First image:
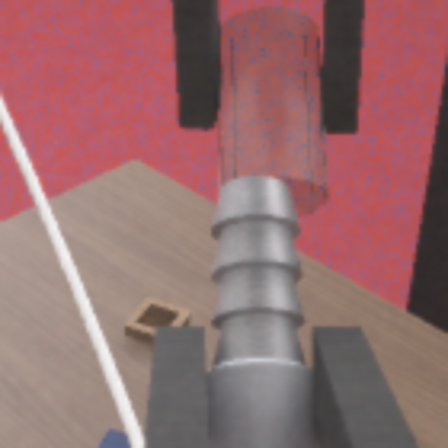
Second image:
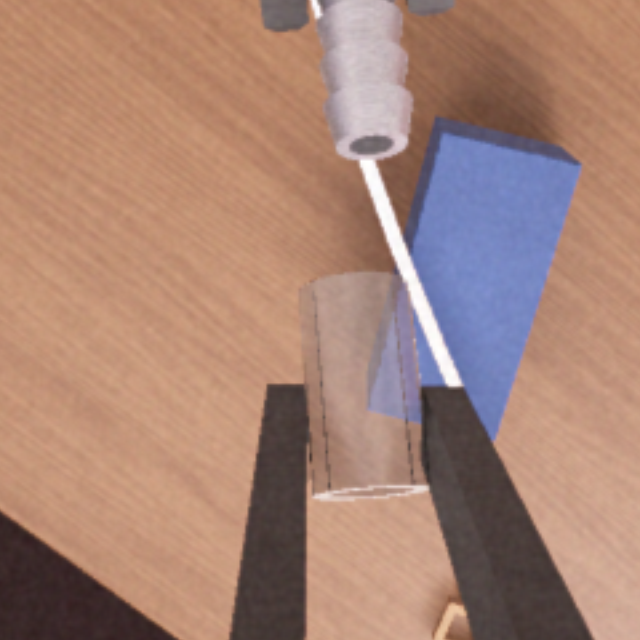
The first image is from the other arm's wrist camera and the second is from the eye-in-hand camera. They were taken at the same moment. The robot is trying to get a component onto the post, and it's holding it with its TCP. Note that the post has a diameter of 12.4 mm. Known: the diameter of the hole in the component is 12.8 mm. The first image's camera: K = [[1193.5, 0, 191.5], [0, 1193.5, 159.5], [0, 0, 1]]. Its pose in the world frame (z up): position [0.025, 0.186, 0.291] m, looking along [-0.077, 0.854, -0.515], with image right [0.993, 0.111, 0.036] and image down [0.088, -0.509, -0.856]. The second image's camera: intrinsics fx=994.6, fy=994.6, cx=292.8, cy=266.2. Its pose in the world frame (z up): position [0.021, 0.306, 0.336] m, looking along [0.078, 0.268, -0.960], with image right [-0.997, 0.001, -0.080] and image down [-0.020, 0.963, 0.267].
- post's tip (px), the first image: [254, 190]
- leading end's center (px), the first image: [273, 200]
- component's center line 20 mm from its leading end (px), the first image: [270, 94]
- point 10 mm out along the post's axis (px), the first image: [253, 127]
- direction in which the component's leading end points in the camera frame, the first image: [0.00, 0.90, -0.43]
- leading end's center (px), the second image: [353, 288]
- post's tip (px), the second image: [371, 145]
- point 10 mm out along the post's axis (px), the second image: [378, 214]
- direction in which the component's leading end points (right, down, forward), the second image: [-0.07, -0.95, 0.31]
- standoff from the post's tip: 11.2 mm
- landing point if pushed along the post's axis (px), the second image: [347, 222]
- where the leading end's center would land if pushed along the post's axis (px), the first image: [275, 264]
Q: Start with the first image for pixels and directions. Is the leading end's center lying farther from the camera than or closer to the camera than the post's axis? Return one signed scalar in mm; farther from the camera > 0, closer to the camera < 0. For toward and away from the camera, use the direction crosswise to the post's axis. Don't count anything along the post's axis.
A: +29.0
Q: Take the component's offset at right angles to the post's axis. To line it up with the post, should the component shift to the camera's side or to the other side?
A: the camera's side
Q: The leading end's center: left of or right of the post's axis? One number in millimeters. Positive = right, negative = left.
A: +2.8
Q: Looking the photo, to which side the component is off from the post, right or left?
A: Right
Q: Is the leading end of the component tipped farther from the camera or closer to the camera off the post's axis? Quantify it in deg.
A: 0°
